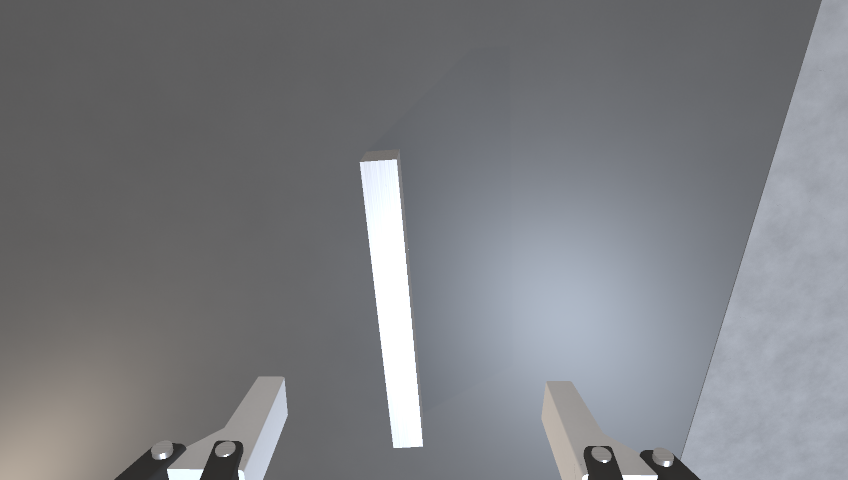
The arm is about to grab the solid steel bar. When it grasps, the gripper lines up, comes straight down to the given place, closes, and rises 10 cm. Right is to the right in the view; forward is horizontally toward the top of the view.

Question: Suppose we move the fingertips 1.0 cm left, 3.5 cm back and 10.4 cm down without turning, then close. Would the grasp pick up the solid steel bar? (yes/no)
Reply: yes

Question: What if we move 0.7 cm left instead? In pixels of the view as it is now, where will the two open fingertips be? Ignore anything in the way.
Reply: (262, 396) and (520, 400)

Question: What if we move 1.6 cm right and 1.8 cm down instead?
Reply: (346, 363) and (577, 367)

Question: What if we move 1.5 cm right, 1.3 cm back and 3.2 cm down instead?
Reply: (351, 370) and (560, 373)

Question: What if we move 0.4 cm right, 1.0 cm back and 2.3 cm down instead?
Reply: (315, 378) and (537, 381)

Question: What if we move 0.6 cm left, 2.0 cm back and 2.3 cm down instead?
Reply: (290, 401) and (507, 404)

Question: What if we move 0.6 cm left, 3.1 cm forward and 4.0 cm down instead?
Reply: (289, 255) and (508, 259)

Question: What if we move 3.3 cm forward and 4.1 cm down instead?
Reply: (307, 249) and (524, 253)

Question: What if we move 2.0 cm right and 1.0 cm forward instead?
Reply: (350, 368) and (613, 372)
